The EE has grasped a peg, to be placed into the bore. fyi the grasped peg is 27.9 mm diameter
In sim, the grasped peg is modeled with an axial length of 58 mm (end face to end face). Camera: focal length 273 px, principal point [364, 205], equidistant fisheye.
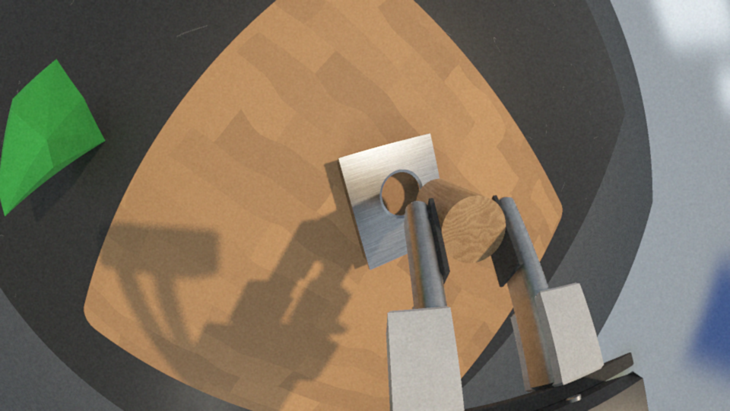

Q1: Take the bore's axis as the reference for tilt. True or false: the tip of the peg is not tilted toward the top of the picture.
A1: False

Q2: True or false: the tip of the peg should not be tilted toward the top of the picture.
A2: True

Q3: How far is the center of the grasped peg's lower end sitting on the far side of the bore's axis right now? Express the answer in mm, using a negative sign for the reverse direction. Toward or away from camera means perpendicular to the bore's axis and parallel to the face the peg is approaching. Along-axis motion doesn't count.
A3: 5.0

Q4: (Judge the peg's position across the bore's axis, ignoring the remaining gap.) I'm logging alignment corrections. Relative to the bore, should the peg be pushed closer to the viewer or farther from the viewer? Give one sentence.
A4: It should be pushed closer to the viewer.

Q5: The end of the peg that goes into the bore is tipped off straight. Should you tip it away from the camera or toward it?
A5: toward

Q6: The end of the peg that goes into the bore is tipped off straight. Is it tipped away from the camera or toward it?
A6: away
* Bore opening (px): [402, 194]
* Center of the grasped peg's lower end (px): [439, 201]
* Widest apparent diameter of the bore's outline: 44 px
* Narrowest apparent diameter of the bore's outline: 38 px
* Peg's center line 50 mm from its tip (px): [468, 225]
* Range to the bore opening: 19.1 cm
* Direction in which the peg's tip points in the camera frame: [0.01, -0.21, 0.98]
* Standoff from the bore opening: 36.2 mm
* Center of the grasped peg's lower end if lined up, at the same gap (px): [432, 201]
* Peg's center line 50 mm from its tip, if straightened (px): [503, 218]
